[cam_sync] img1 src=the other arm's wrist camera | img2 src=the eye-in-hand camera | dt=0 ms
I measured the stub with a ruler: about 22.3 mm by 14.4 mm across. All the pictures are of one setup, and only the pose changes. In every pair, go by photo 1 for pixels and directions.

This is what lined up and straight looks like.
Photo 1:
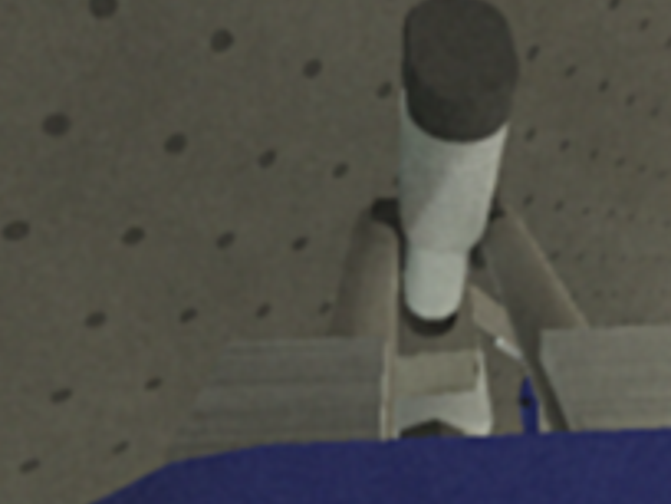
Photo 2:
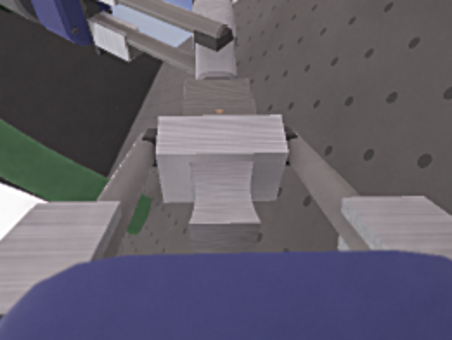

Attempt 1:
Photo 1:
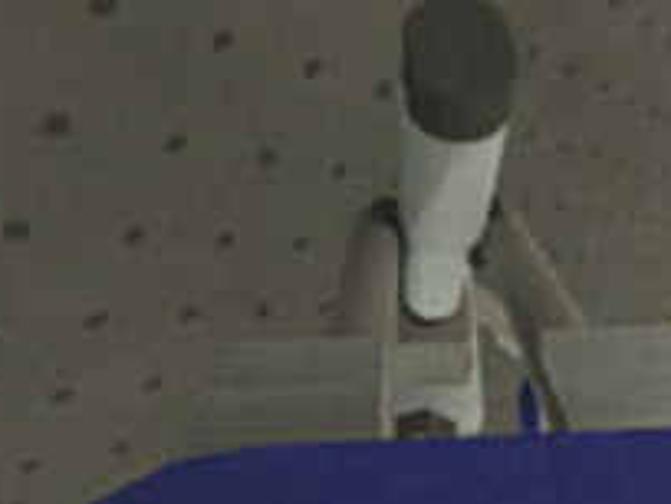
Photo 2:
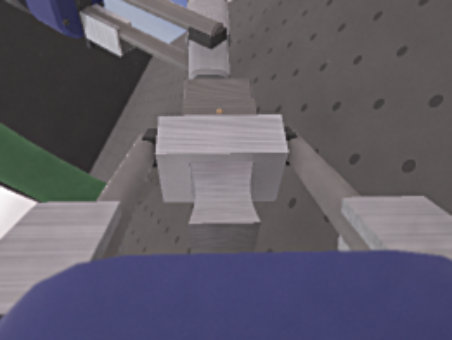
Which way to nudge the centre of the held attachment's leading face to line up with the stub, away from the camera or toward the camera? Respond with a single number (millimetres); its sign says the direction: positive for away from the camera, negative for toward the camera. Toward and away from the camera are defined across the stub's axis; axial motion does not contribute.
-3.6

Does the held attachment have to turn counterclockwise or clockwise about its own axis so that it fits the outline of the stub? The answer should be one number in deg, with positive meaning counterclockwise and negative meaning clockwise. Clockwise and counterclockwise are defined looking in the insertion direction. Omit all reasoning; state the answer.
-3

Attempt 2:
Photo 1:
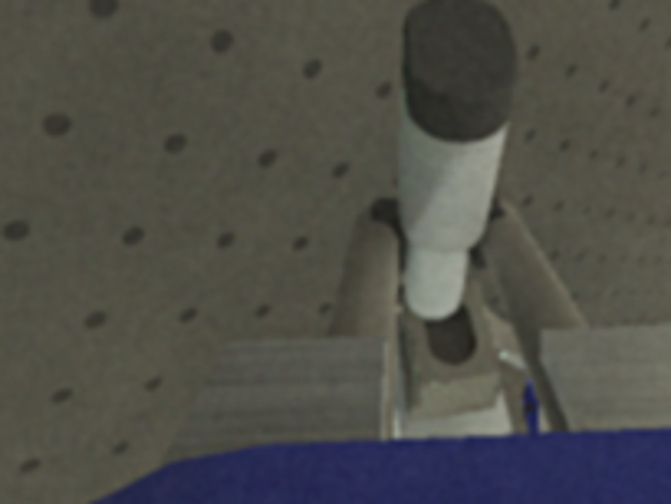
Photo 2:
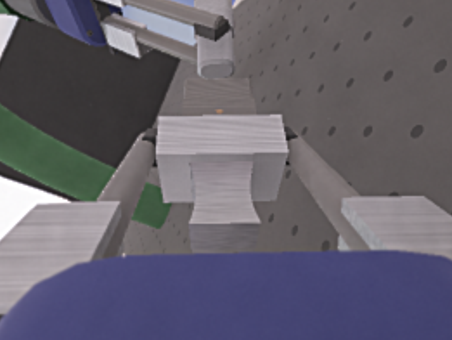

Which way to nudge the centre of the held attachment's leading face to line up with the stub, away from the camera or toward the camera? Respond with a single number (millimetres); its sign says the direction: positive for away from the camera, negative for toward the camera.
-2.0

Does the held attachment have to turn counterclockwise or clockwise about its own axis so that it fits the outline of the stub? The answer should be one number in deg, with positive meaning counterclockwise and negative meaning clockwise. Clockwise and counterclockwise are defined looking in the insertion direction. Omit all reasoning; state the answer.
5

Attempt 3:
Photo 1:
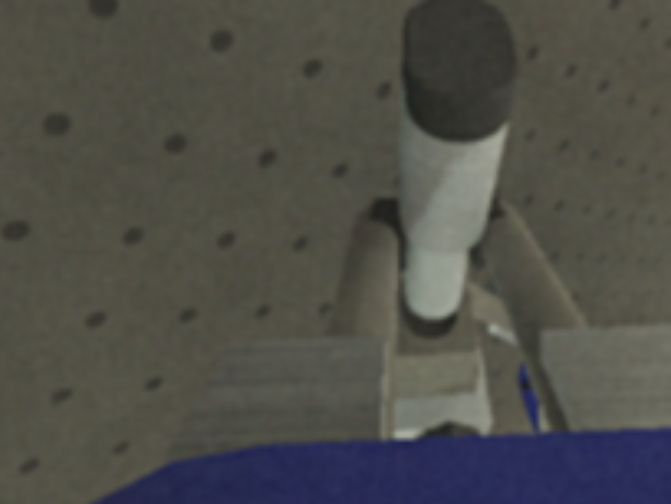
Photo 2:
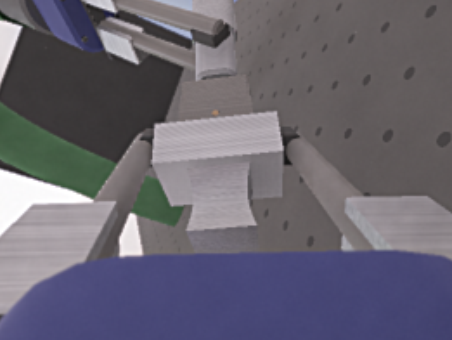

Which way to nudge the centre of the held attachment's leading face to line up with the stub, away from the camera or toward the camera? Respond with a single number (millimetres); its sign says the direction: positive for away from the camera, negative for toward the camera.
0.1

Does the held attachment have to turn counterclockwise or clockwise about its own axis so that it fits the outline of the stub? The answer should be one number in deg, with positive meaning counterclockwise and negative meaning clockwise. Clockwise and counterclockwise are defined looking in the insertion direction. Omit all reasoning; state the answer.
0
